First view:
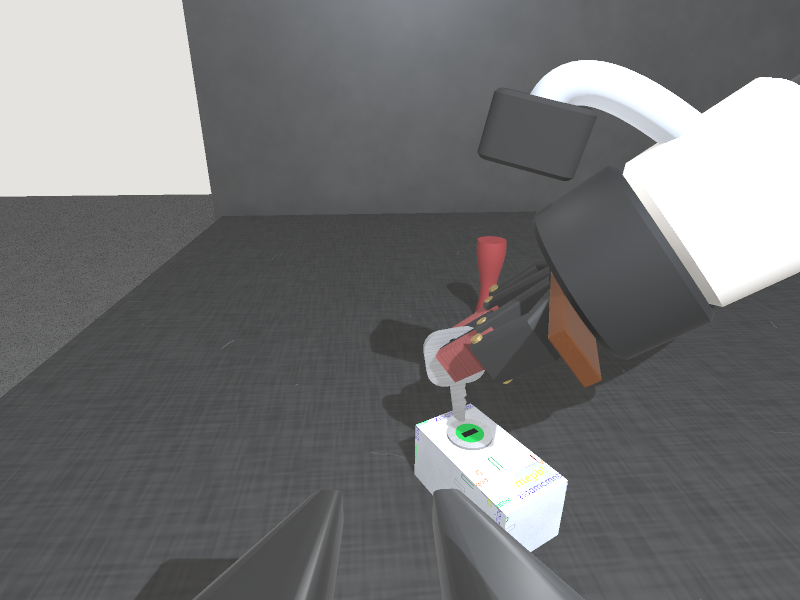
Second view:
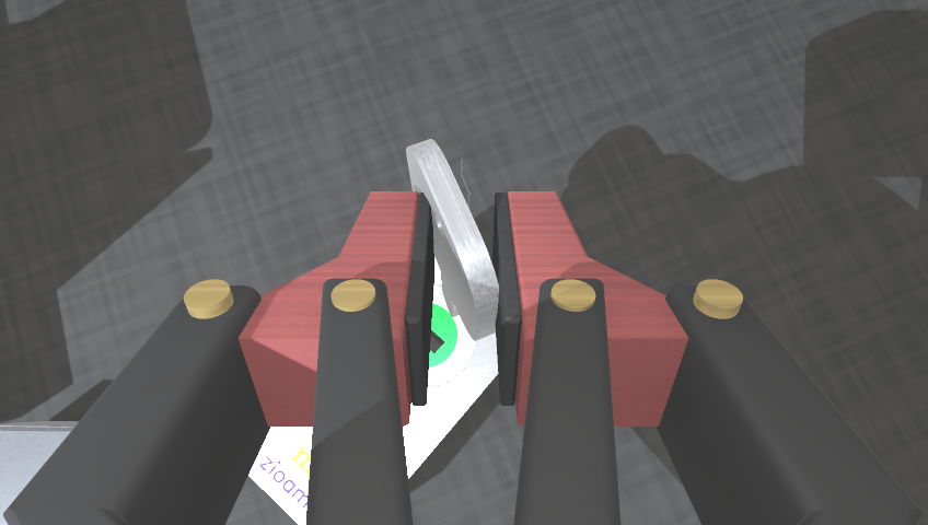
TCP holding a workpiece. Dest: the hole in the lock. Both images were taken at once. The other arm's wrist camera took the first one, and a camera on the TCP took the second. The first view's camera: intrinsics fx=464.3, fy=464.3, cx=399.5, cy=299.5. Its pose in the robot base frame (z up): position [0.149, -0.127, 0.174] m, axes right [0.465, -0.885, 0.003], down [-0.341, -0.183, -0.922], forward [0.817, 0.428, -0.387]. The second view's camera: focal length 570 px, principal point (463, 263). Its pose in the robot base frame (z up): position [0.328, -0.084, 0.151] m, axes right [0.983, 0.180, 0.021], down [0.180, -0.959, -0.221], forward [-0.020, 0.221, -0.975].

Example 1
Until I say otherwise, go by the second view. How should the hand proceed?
Swing the workpiece's rear end 9 degrees toward the bottom of the picture, pivoting on its tip. Twist it 27 degrees anticlockwise, as seen from its rear end. Move the workpiece 6.3 mm to the left and 4.8 mm toward the bottom of the picture. Then slide it straight in.
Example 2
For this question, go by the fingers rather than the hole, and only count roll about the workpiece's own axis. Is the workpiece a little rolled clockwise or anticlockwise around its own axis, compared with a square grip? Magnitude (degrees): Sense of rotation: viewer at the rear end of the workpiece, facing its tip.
Anticlockwise, 22 degrees
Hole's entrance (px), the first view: (469, 432)
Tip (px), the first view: (462, 419)
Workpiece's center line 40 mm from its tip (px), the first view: (453, 346)
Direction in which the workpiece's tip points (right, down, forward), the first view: [0.15, 0.92, 0.36]
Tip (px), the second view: (455, 310)
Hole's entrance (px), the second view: (425, 334)
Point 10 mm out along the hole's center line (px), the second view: (422, 329)
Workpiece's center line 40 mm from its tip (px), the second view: (451, 229)
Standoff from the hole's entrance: 1.7 mm
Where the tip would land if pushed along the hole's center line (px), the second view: (455, 311)
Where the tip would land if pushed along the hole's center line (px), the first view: (461, 422)
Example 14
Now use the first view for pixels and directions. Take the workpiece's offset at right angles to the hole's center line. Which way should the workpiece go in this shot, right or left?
It should go right.
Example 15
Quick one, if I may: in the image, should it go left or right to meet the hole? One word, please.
right
